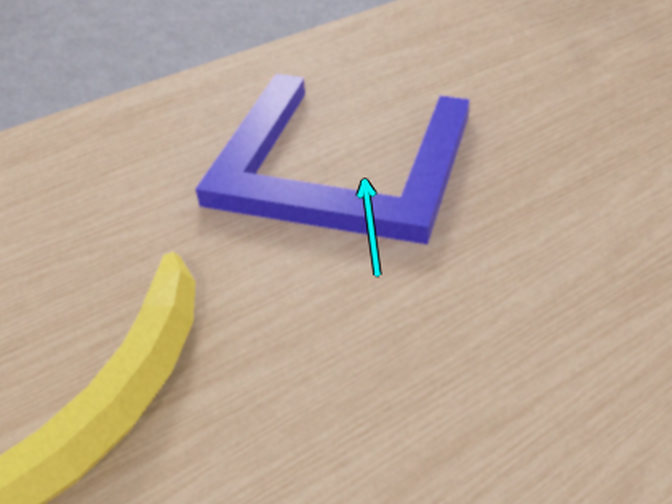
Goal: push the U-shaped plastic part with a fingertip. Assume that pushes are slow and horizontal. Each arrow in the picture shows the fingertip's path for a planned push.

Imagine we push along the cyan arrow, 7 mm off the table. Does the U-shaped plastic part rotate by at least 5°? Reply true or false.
true
